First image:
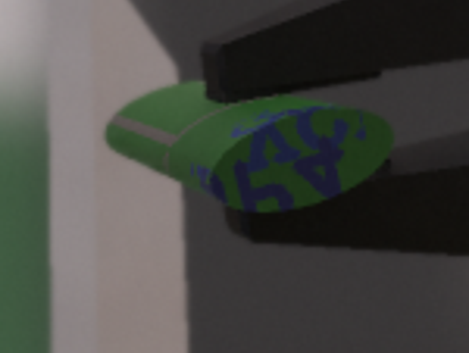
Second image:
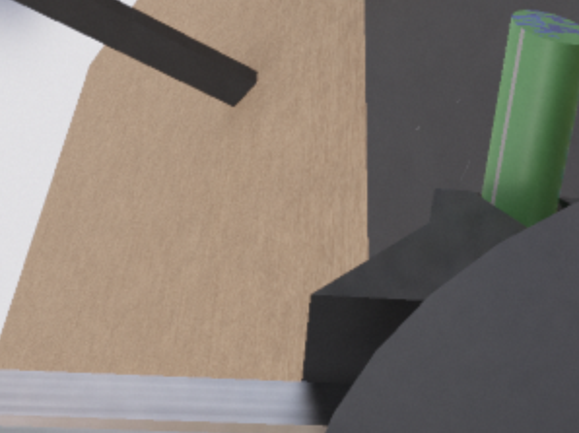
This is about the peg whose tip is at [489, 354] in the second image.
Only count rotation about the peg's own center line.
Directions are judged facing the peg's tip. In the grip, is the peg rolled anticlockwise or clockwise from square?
Anticlockwise

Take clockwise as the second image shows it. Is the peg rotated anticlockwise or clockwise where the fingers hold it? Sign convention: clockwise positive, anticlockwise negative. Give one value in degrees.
6

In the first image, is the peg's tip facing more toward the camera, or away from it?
Toward
